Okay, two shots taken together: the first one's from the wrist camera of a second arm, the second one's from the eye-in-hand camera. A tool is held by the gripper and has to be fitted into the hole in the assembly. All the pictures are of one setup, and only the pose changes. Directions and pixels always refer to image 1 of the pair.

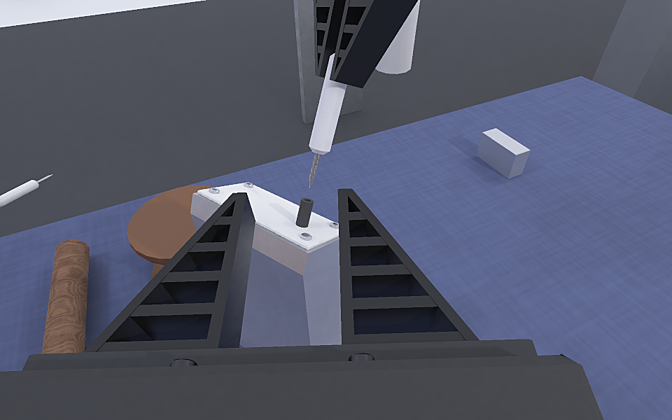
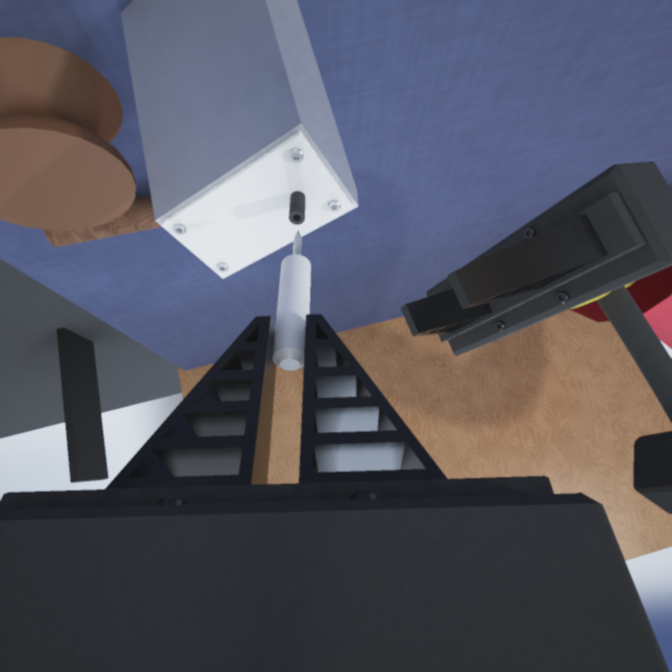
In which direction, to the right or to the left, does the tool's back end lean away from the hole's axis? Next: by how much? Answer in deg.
1° right
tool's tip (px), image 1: (309, 187)
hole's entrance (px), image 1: (307, 200)
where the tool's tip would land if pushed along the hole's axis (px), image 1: (306, 200)
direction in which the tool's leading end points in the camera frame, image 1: [-0.25, 0.92, 0.31]
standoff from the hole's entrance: 6.3 mm

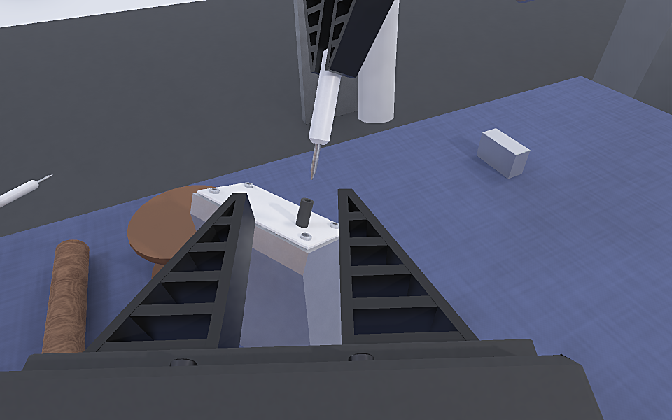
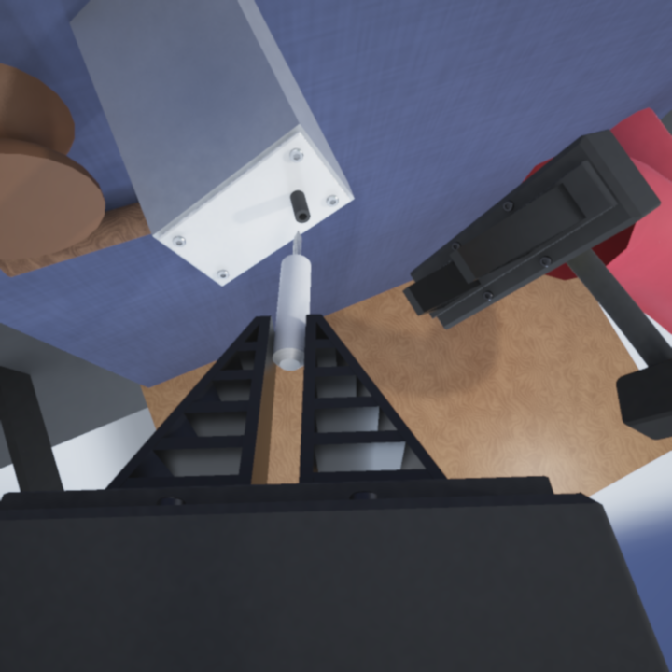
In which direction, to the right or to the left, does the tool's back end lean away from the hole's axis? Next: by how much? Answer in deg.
3° left
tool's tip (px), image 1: (311, 179)
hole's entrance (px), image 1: (307, 200)
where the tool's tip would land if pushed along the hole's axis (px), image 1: (307, 198)
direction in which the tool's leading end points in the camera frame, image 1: [-0.18, 0.97, 0.15]
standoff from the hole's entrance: 9.0 mm

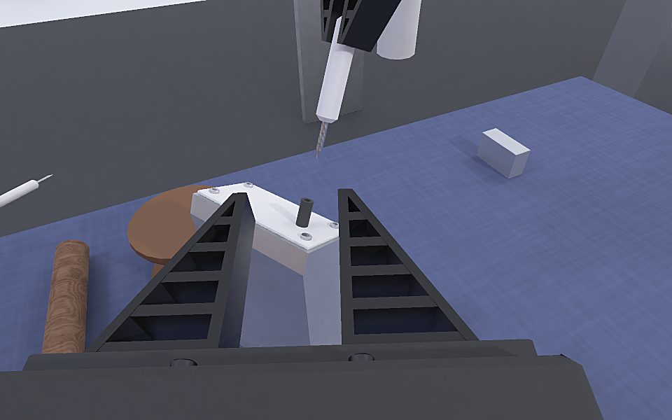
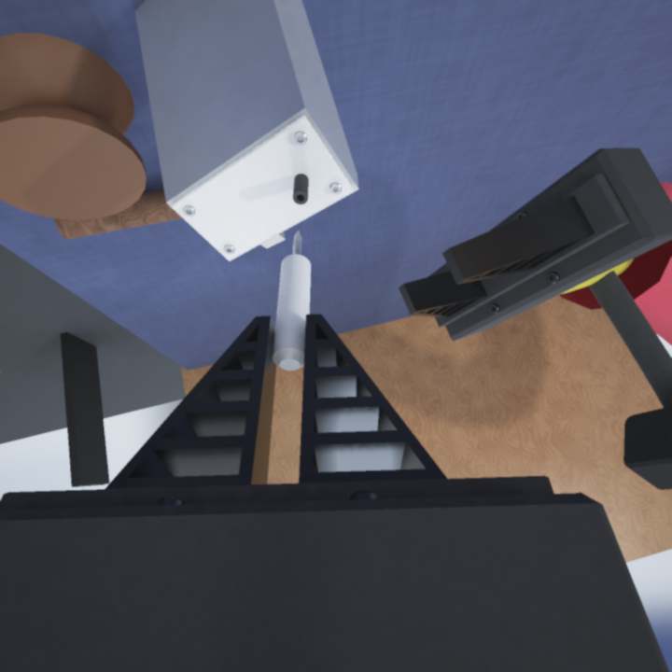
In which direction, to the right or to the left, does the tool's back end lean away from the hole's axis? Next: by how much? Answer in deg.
0°
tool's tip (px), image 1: (317, 158)
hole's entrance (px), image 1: (307, 200)
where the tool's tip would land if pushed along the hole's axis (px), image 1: (307, 200)
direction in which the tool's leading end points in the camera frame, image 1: [-0.24, 0.91, 0.33]
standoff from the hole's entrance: 20.1 mm

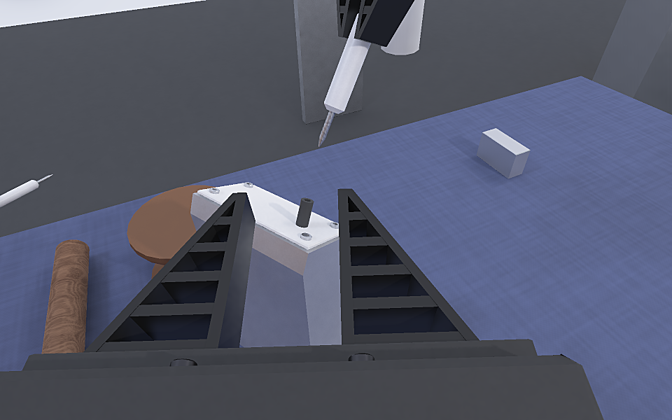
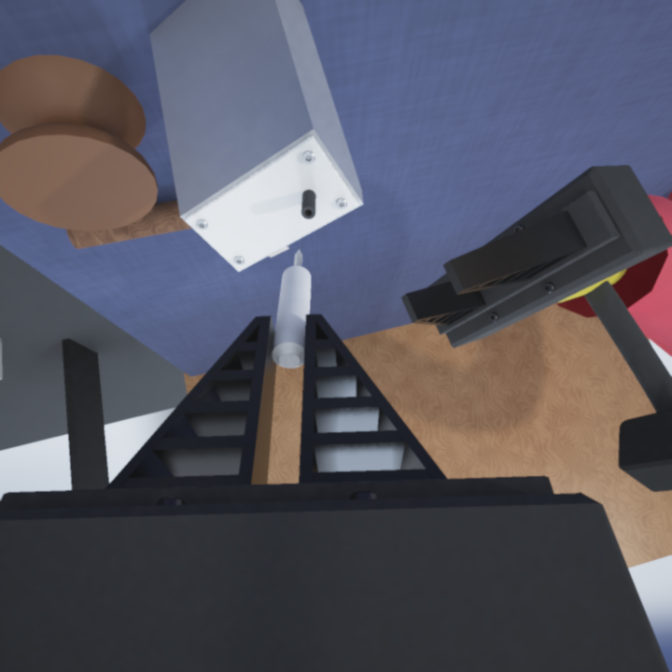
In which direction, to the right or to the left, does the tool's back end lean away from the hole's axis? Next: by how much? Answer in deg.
8° right
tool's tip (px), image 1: (318, 146)
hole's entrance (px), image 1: (307, 200)
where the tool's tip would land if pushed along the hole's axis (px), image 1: (307, 198)
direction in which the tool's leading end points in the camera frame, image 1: [-0.37, 0.89, 0.25]
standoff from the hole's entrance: 24.5 mm

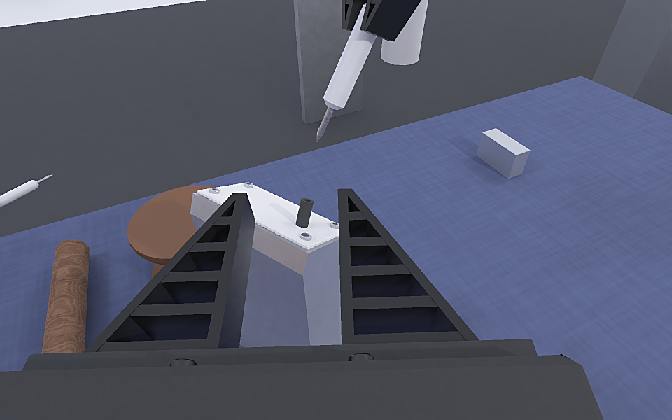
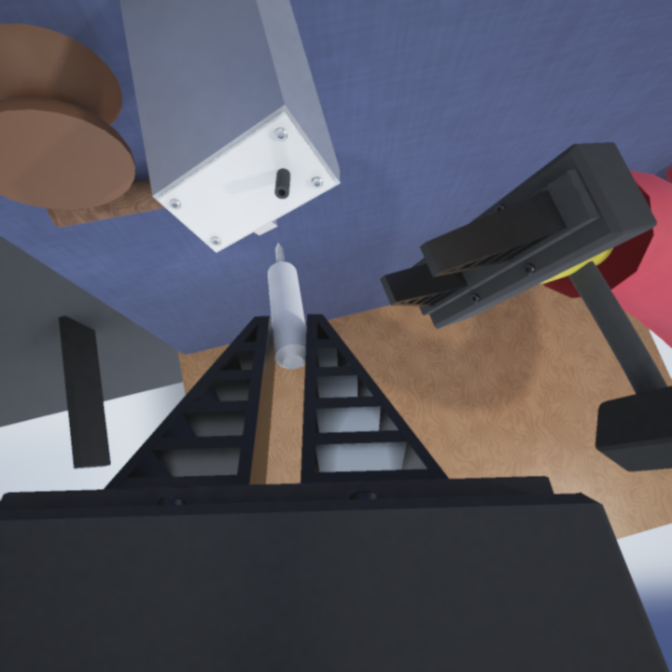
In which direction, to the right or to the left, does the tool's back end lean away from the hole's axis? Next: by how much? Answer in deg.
11° right
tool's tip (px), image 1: (316, 142)
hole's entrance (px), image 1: (307, 200)
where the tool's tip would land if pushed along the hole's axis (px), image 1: (303, 200)
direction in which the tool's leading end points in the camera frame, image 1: [-0.42, 0.83, 0.37]
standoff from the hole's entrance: 27.0 mm

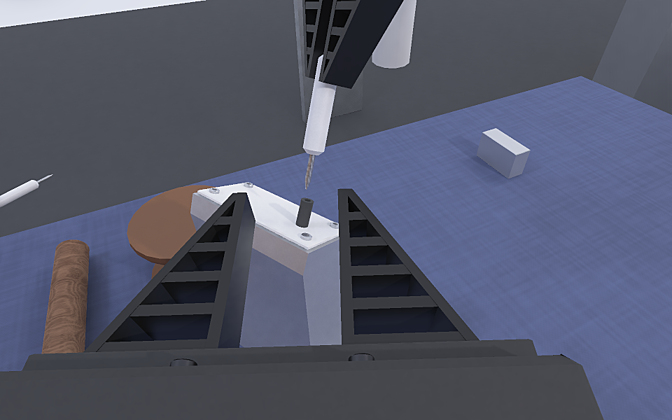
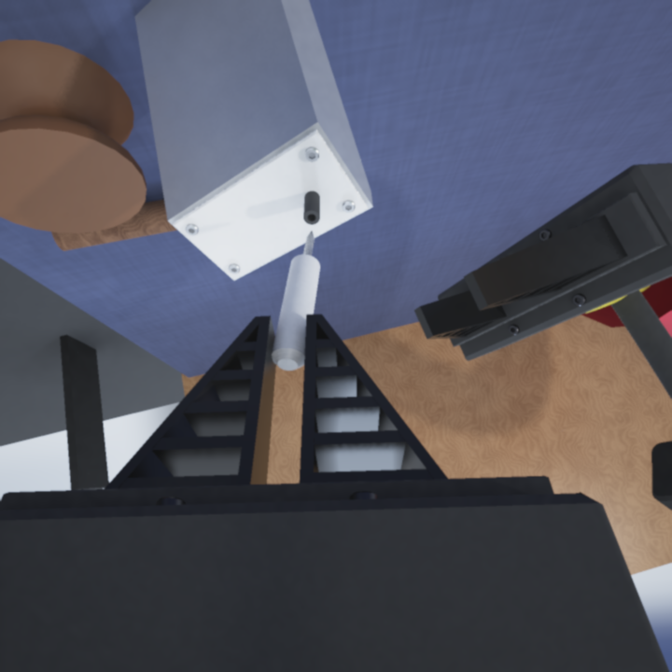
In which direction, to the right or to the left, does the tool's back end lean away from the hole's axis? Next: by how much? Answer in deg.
3° left
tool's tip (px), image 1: (306, 189)
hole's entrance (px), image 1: (307, 200)
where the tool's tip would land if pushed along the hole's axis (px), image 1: (303, 200)
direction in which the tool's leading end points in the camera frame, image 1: [-0.19, 0.95, 0.25]
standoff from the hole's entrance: 5.0 mm
